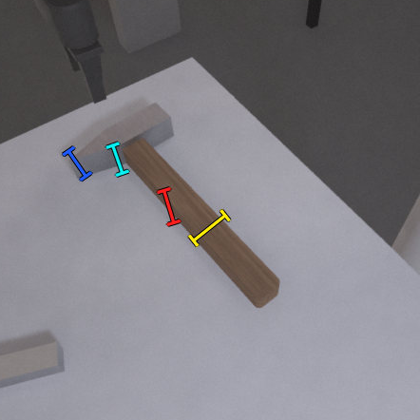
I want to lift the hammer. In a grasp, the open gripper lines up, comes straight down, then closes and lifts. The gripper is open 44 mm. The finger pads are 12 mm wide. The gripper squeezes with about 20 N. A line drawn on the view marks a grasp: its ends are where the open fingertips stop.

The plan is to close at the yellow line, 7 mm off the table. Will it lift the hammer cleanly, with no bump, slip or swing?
No.
